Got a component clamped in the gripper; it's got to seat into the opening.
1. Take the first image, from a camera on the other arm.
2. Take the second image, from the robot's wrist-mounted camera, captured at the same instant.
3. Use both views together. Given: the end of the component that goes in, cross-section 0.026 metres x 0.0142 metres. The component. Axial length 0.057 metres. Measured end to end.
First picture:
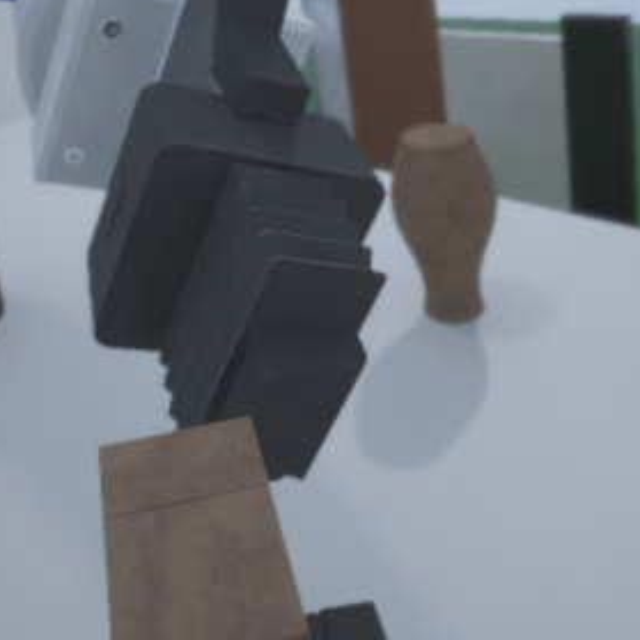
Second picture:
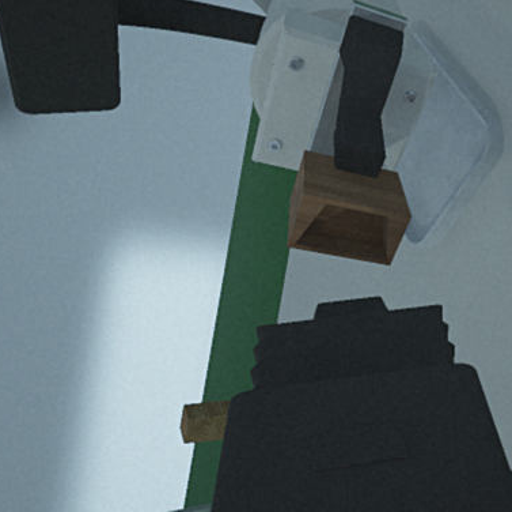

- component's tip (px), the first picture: [292, 422]
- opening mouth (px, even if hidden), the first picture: [183, 512]
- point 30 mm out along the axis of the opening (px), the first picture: [155, 335]
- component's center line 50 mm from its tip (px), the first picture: [222, 213]
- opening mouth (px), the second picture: [349, 232]
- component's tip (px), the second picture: [351, 318]
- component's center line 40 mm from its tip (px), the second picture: [364, 476]
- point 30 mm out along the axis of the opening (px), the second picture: [359, 317]
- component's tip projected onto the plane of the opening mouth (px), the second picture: [347, 282]
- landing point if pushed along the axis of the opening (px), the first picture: [319, 506]
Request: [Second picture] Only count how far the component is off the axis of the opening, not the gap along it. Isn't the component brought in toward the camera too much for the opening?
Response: No
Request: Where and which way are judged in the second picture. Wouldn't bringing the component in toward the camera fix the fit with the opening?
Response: Yes
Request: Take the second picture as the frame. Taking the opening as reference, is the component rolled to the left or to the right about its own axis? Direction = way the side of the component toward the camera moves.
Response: left
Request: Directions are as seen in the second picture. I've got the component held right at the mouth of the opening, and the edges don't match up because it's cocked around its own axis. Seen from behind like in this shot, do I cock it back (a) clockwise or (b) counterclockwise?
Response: a
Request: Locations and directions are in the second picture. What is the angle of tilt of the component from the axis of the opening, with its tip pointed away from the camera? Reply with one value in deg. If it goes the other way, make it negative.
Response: 0.9
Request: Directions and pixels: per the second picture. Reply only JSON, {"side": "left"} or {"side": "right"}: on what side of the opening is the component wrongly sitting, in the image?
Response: {"side": "left"}
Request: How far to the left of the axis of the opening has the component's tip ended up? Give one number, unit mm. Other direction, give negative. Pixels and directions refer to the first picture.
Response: -17
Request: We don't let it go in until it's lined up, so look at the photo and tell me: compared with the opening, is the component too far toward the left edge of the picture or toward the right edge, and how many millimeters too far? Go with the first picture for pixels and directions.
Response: Toward the right edge, 17 mm
